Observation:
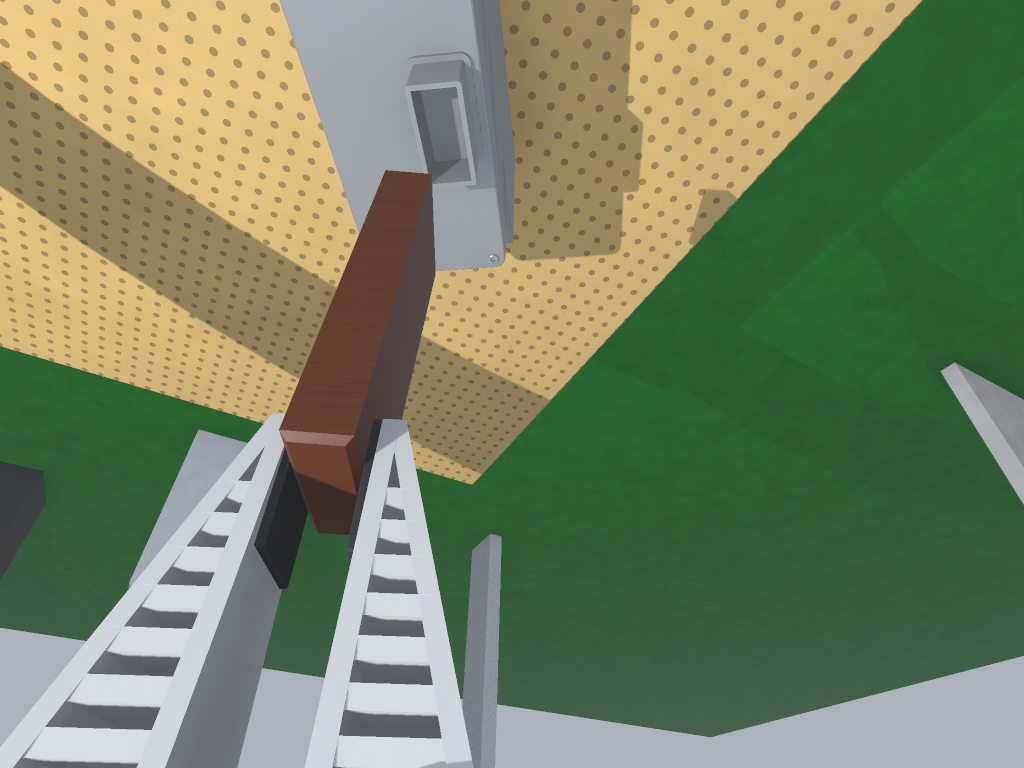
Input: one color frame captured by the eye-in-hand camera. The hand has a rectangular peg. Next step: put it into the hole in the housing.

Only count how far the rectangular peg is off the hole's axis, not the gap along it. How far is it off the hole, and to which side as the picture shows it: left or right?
3.6 mm to the left
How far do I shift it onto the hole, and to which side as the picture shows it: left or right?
3.6 mm to the right
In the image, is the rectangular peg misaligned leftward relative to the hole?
Yes
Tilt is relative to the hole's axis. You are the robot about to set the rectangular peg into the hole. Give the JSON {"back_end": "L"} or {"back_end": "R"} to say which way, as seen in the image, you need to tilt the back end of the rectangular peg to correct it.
{"back_end": "R"}
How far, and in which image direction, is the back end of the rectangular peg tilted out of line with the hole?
3° to the left
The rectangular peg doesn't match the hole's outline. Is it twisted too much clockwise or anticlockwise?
clockwise
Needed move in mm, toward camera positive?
-9.7 mm
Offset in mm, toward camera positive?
9.7 mm
